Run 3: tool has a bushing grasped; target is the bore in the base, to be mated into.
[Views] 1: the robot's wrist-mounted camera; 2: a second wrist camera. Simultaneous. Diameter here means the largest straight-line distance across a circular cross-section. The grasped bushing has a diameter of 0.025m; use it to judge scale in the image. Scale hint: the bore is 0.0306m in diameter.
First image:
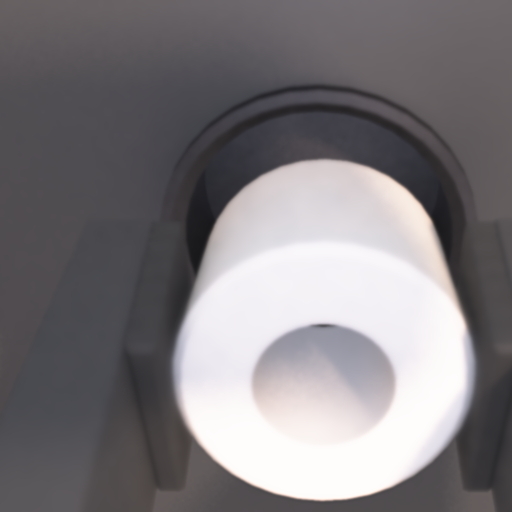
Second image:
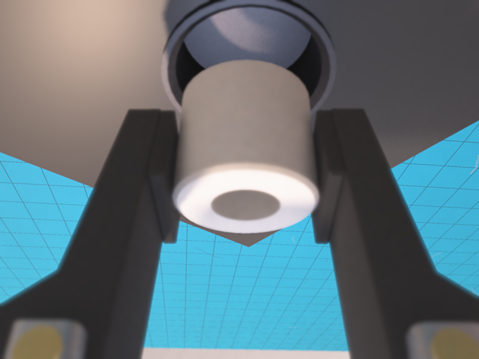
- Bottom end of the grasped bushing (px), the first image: [323, 276]
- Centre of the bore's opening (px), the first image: [318, 249]
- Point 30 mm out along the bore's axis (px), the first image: [308, 421]
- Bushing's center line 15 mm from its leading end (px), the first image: [323, 346]
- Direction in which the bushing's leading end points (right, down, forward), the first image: [0.01, -0.50, 0.86]
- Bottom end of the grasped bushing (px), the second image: [245, 107]
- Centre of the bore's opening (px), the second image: [248, 79]
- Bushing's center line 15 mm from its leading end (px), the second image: [245, 171]
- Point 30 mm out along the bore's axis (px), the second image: [253, 199]
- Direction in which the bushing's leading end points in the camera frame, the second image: [0.01, -0.86, 0.51]
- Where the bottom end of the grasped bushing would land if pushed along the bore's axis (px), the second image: [245, 82]
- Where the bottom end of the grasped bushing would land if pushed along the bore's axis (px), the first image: [325, 243]

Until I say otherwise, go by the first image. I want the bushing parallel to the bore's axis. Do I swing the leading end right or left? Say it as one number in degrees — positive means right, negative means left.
+1

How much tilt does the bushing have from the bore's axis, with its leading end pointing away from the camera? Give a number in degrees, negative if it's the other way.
+6

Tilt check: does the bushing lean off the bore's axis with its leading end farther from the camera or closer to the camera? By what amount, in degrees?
6° farther

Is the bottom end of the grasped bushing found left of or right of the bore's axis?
Right

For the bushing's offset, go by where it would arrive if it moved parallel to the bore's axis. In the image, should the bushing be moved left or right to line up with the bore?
Left

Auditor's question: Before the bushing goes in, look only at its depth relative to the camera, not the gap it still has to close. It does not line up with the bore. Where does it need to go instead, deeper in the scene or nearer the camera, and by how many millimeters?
Deeper in the scene, 0.8 mm

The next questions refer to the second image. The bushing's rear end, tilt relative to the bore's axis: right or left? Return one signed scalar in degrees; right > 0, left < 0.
-1
